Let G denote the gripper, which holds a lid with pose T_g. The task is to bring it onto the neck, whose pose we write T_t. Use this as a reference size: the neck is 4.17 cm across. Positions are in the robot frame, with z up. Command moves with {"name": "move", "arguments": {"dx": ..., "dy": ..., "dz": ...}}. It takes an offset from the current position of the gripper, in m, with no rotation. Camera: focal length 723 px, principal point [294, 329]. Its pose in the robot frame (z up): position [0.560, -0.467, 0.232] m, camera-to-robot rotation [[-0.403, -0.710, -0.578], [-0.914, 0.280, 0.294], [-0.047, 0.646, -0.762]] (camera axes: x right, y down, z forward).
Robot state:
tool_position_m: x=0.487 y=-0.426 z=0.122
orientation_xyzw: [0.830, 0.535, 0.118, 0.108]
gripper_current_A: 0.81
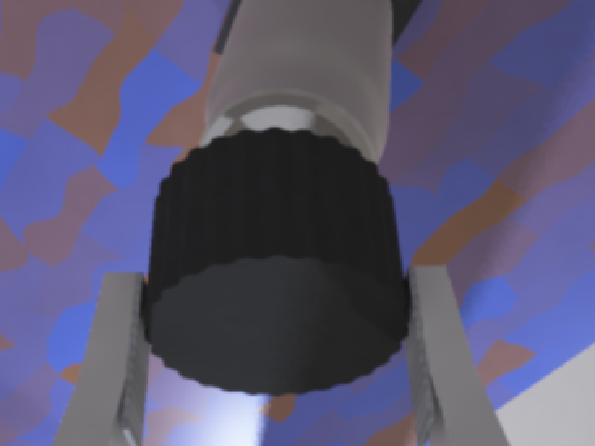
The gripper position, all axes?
x=0.487 y=-0.426 z=0.122

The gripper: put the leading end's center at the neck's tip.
{"name": "move", "arguments": {"dx": -0.002, "dy": 0.000, "dz": -0.023}}
